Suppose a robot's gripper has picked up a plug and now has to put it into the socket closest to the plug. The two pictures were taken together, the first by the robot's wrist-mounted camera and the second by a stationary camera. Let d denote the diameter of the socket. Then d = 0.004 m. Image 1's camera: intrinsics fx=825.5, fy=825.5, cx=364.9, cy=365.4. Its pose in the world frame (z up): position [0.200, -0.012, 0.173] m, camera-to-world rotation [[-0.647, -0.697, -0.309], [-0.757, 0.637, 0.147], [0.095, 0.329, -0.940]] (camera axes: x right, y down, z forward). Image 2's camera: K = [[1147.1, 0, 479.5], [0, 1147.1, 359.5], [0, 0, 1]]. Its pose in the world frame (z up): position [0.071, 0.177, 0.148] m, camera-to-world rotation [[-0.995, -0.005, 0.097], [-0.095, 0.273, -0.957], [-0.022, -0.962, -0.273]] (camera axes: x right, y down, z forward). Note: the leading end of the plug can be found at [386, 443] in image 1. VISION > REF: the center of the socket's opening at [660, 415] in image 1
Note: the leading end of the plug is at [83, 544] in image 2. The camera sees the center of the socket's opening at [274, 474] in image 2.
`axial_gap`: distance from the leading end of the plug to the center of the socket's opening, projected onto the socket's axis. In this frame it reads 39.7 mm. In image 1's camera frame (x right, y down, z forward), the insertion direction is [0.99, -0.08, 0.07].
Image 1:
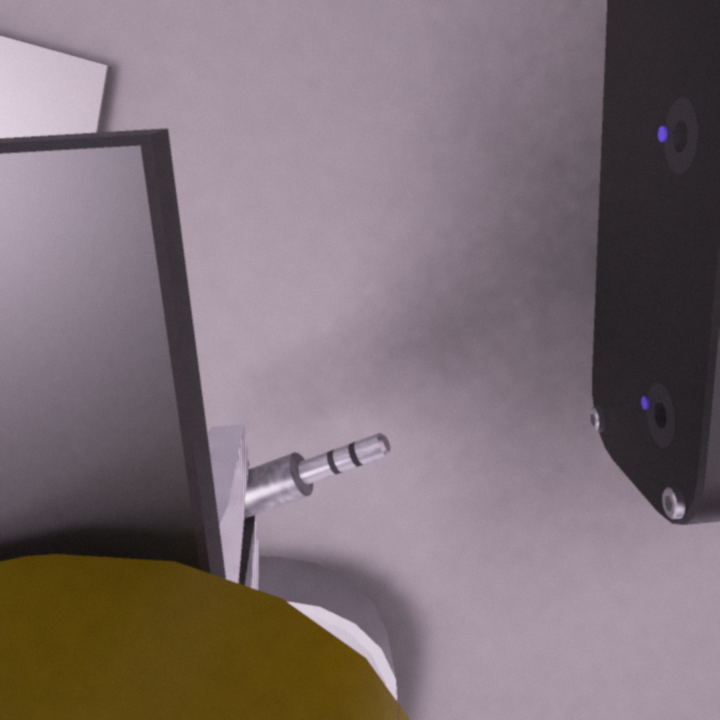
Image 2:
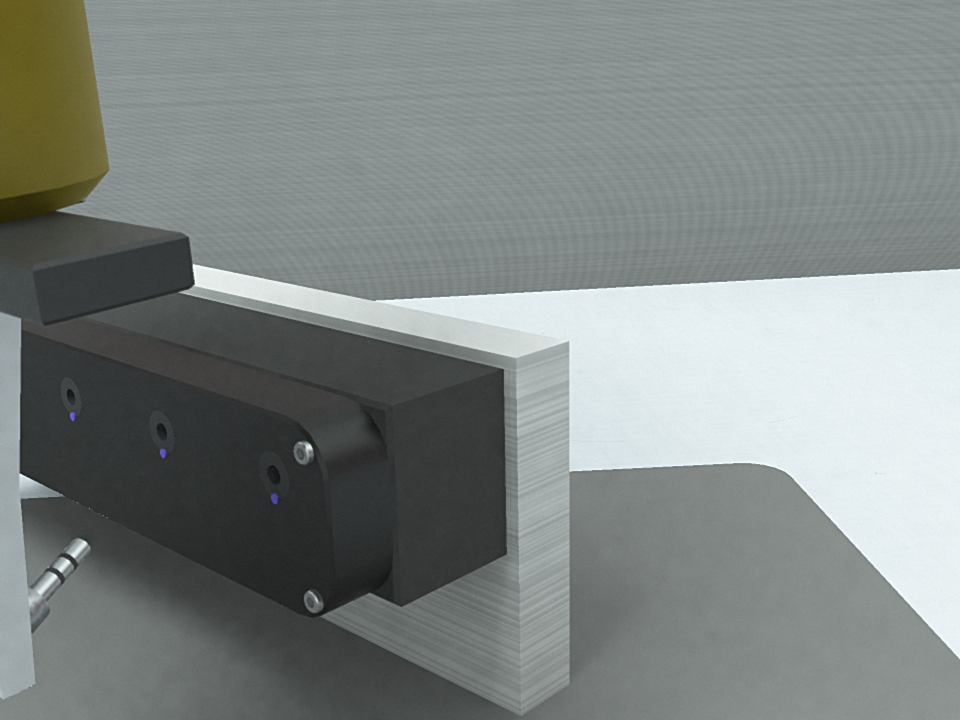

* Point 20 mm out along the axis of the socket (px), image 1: [524, 427]
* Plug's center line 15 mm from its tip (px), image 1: [295, 476]
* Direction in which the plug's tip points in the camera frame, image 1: [0.88, -0.35, -0.32]
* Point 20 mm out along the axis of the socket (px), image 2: [183, 506]
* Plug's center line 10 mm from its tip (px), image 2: [46, 585]
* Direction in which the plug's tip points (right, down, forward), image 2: [0.31, -0.51, 0.80]
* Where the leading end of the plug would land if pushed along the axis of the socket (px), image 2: [276, 476]
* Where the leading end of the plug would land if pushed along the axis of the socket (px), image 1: [659, 418]
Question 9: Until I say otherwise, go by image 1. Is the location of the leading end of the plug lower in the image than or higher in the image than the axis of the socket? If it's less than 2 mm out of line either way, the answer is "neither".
neither
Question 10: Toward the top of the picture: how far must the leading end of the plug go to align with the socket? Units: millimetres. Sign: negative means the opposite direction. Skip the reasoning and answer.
1
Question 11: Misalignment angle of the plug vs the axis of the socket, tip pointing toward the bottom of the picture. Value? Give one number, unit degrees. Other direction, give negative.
-14
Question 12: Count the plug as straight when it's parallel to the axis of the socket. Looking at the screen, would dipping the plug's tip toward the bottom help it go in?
Yes
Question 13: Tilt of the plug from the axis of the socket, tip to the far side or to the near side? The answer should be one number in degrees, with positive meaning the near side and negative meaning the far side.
25
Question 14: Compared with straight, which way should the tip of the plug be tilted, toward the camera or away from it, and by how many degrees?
Away from the camera, 25°
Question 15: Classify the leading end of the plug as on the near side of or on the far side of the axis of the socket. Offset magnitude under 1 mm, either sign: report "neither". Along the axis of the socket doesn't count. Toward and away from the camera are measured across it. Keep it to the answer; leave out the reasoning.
neither
